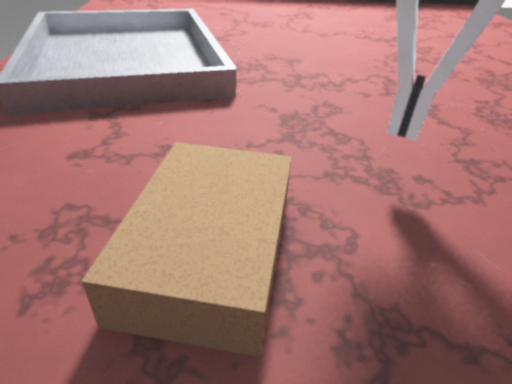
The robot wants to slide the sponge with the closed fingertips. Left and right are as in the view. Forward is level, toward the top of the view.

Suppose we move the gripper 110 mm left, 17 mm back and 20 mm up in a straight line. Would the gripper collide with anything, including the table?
No
